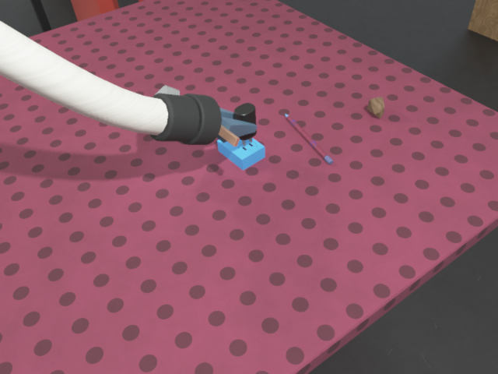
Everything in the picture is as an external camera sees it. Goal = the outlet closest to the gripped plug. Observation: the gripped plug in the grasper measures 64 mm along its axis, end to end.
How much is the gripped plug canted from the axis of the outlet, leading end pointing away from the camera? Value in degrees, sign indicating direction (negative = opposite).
0
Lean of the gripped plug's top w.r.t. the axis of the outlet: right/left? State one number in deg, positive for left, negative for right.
0
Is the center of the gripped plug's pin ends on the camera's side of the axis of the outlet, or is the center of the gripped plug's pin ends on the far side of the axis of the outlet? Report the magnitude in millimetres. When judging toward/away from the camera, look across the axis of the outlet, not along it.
Can't tell exactly from this view: probably between 3 mm to the camera's side and 7 mm to the far side. I'd look again from closer, or from another side.
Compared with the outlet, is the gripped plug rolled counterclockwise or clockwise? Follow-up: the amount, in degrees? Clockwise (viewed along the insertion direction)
Hard to tell from this view: probably between 14 degrees clockwise and 25 degrees counterclockwise. I'd look again from closer, or from another side.
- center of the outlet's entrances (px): (247, 146)
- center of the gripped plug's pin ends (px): (247, 143)
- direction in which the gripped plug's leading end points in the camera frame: [0.05, 0.70, 0.71]
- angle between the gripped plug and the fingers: 59 degrees
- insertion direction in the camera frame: [0.05, 0.71, 0.71]
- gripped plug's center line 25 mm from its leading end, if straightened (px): (246, 130)
